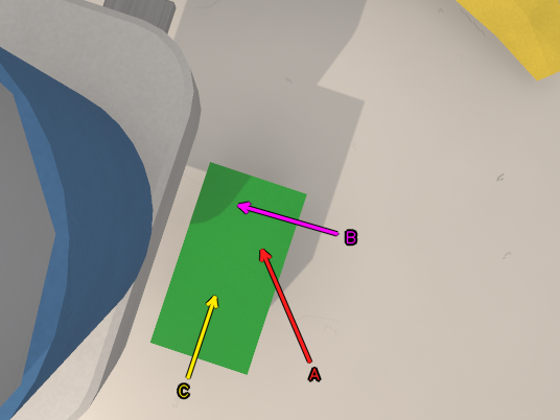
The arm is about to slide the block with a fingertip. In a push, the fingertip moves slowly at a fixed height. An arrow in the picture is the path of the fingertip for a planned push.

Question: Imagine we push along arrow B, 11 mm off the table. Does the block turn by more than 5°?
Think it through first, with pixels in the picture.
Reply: The push goes from (336, 233) to (239, 205).
In the picture, it goes mostly left.
The center of mass is at (228, 258).
The push's line passes above the center of mass.
Pushing left, above the center of mass, turns it counterclockwise.
Answer: Yes.
